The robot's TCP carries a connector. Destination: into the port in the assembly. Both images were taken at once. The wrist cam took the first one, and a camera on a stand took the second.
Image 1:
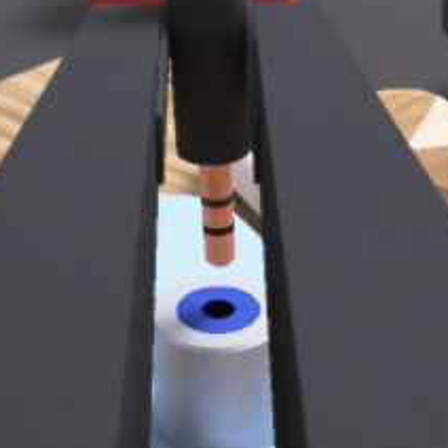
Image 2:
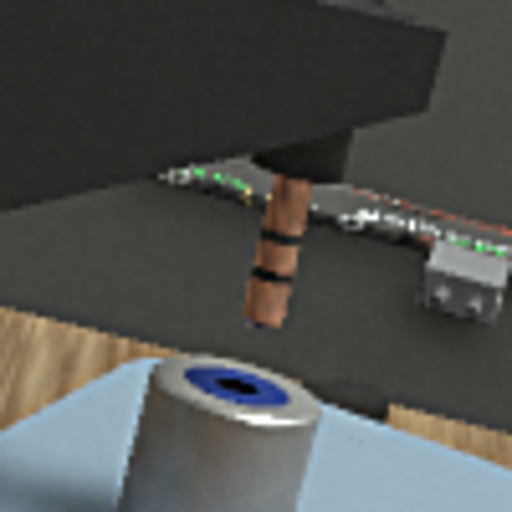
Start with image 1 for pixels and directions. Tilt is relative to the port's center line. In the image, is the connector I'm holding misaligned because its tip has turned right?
Yes

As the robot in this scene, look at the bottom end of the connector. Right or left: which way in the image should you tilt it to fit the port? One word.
left

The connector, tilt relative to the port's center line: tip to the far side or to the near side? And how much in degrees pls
near side, 1 deg

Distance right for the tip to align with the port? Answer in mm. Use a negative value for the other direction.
0
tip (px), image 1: [220, 261]
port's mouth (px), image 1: [218, 309]
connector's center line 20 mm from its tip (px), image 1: [210, 98]
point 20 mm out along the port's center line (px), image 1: [215, 151]
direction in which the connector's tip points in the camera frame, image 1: [0.05, 0.92, 0.38]
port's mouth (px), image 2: [237, 386]
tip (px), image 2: [260, 324]
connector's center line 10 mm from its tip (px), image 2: [286, 214]
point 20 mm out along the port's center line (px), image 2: [292, 170]
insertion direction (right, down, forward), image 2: [-0.24, 0.95, 0.19]
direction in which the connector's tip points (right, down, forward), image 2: [-0.22, 0.96, 0.15]
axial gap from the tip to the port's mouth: 6 mm
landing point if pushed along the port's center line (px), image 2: [243, 388]
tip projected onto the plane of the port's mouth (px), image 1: [221, 306]
